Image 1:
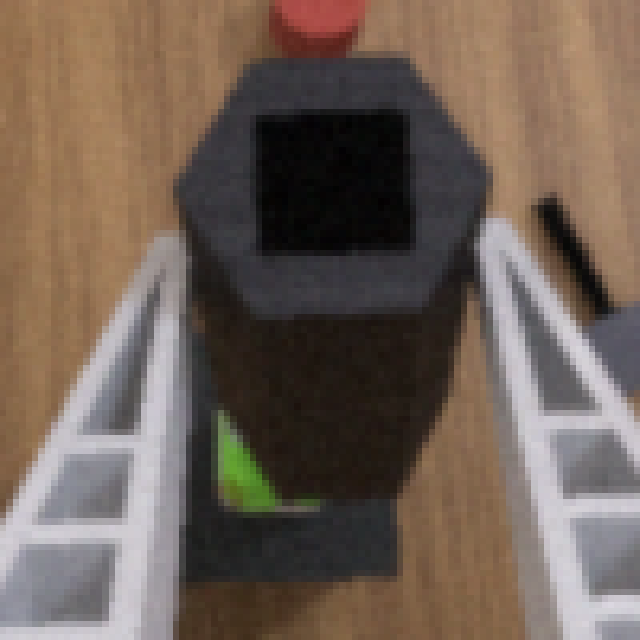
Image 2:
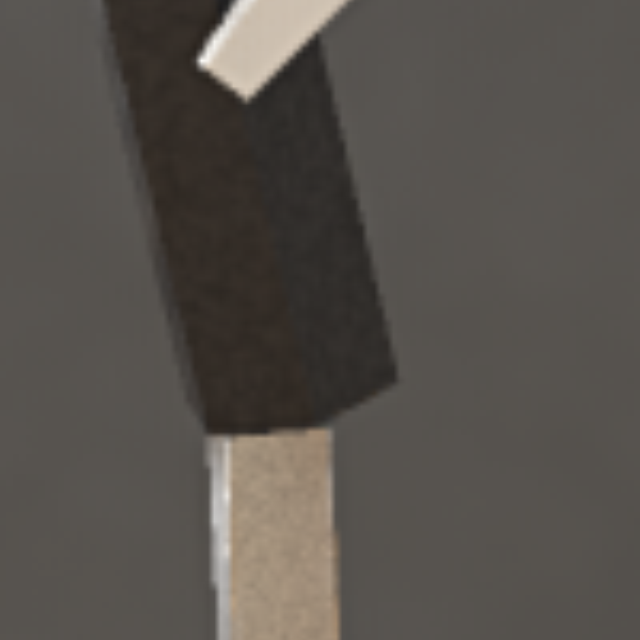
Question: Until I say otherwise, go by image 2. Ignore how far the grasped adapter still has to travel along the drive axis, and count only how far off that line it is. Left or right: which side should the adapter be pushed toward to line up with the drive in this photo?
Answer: left
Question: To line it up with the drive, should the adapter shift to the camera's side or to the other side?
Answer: the camera's side
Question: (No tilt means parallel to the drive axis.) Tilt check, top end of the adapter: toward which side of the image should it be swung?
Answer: Right
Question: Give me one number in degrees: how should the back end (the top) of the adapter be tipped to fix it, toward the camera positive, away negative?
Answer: -6°
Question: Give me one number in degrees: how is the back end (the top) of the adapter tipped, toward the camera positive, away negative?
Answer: +6°
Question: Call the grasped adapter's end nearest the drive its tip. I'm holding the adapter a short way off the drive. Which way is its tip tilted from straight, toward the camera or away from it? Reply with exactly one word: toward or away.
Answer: away
